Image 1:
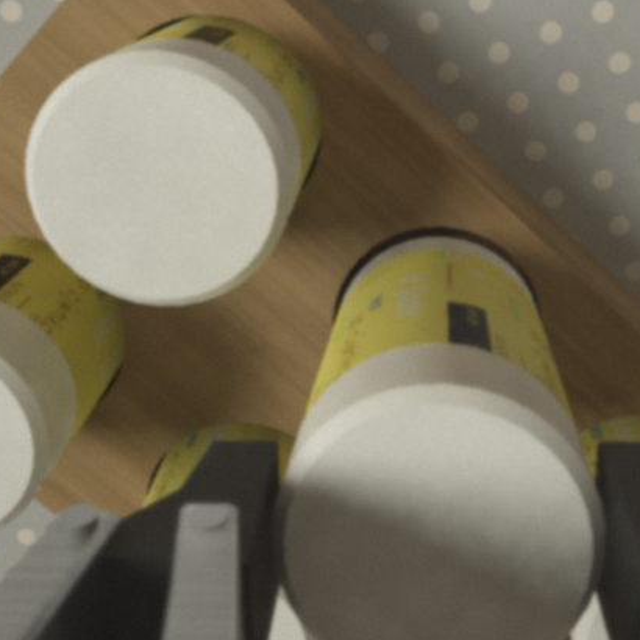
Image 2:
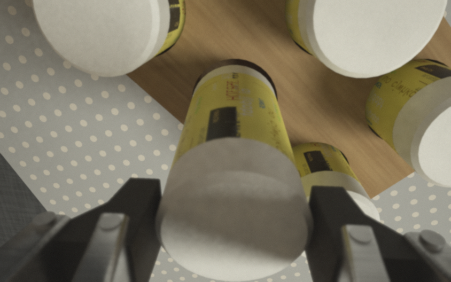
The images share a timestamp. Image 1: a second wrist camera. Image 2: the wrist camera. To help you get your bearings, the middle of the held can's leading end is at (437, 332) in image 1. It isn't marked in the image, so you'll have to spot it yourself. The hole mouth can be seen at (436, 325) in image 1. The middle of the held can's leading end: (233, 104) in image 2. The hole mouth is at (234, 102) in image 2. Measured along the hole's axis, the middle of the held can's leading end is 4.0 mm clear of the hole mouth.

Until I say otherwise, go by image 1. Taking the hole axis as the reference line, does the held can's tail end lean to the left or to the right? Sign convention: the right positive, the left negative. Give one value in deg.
-1
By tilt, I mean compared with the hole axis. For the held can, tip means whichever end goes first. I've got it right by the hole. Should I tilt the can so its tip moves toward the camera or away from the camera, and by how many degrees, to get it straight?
Tip toward the camera, 6°
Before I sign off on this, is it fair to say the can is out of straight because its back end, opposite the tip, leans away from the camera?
No
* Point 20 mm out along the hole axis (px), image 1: (439, 365)
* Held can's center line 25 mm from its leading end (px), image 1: (437, 374)
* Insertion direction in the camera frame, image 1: [0.01, -0.28, 0.96]
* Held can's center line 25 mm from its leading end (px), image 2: (233, 128)
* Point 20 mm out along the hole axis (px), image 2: (233, 115)
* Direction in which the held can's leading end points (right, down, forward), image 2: [0.03, -0.53, 0.85]
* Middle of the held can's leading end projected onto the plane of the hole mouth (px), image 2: (234, 102)
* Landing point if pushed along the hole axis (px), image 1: (437, 325)
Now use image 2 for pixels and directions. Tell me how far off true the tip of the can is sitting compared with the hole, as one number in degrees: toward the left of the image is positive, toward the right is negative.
2°
